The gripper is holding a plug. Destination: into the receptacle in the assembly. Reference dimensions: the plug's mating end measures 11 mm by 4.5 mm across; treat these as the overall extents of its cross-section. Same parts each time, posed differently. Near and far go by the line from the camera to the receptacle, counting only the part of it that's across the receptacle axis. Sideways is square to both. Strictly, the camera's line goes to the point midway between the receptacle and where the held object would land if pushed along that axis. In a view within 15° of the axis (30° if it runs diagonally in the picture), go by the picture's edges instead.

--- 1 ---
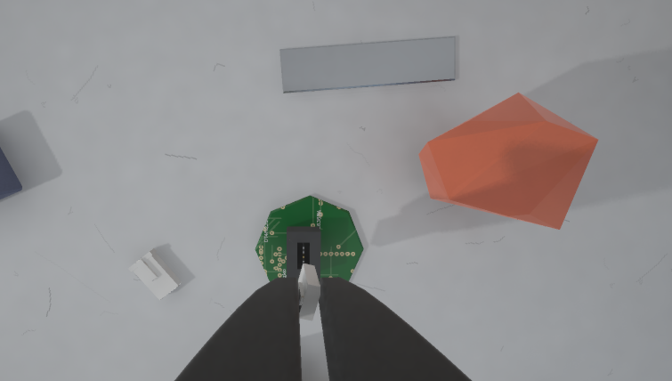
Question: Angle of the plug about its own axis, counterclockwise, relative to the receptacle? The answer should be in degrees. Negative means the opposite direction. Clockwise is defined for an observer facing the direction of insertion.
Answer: -15
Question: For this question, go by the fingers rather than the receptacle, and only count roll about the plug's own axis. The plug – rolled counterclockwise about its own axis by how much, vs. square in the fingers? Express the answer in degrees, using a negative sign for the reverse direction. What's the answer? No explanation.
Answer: -15
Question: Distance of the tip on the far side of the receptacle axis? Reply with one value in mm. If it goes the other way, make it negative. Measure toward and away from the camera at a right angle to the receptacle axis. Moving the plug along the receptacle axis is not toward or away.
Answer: +4

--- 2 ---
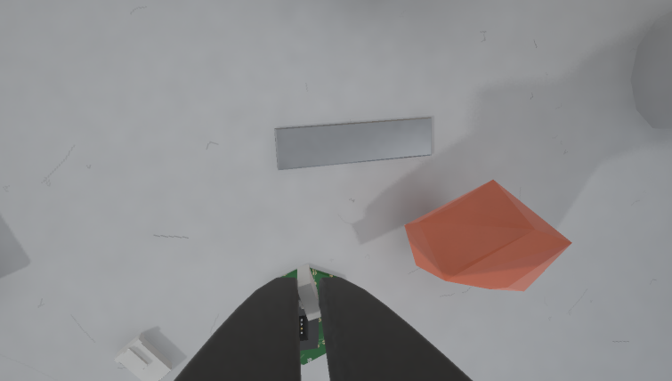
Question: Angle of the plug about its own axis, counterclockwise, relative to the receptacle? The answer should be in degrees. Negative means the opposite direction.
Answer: +19
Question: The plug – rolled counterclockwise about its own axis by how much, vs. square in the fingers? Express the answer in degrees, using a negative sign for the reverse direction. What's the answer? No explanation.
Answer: +19
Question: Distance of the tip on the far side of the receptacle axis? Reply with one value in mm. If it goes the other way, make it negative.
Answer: -25

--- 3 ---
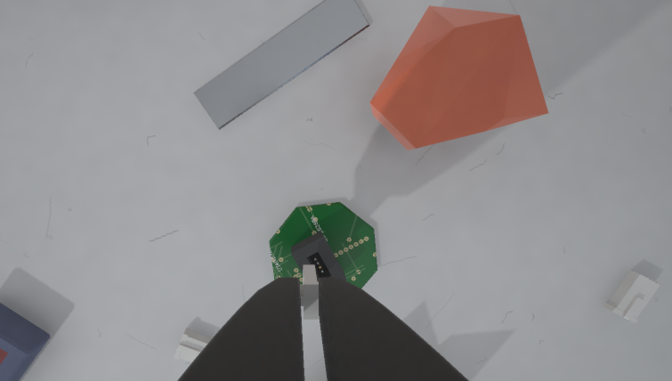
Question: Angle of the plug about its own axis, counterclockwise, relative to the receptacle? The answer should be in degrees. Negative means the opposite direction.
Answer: -29
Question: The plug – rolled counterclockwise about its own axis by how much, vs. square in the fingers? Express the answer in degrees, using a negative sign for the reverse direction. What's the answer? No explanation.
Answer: 0
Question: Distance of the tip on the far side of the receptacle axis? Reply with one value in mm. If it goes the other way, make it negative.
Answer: +2

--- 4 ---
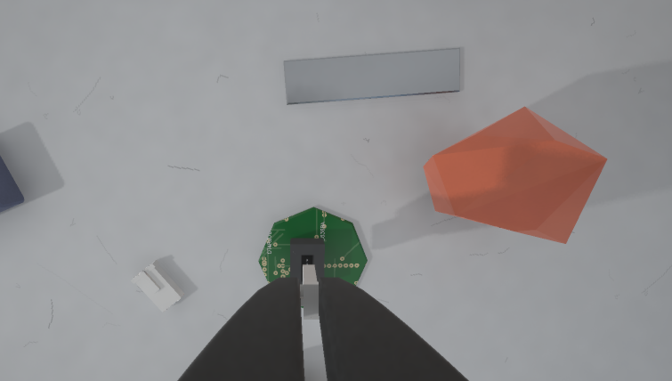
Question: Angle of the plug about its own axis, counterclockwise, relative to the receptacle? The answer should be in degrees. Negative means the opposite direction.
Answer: 0
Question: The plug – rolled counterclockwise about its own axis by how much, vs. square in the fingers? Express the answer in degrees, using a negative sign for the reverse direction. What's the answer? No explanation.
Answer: 0
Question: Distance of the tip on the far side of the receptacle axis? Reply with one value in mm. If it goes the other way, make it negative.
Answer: 0

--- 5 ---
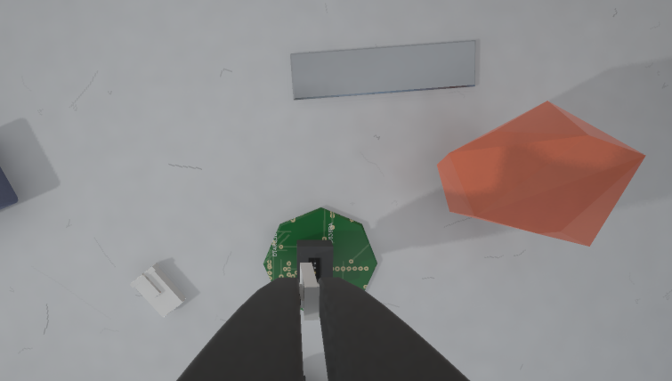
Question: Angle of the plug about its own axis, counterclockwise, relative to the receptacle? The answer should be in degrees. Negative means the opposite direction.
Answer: 0
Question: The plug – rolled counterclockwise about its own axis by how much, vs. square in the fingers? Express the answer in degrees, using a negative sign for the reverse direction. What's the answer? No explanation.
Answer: 0
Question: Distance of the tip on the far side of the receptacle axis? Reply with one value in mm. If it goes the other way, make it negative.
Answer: 0

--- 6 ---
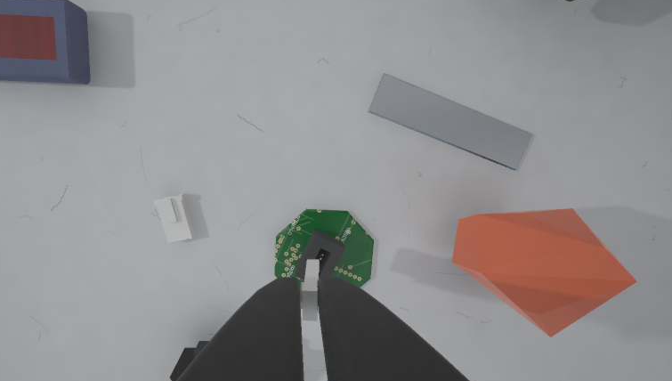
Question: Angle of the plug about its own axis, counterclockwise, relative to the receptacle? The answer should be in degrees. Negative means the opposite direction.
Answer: +26
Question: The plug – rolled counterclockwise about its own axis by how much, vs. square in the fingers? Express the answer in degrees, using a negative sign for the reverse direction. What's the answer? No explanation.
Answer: +1
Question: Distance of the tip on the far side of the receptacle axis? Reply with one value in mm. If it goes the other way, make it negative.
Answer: -3

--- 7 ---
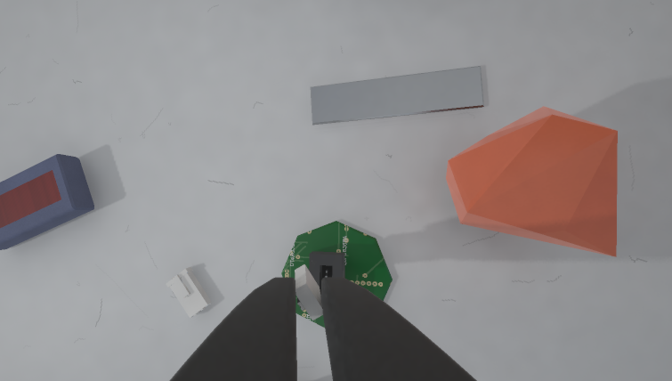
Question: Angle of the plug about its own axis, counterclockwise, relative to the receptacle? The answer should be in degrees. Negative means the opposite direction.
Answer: +31
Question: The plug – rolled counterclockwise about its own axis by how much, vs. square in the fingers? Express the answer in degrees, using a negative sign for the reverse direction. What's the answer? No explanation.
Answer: +31
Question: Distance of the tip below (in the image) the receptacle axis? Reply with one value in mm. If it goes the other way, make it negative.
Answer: -2
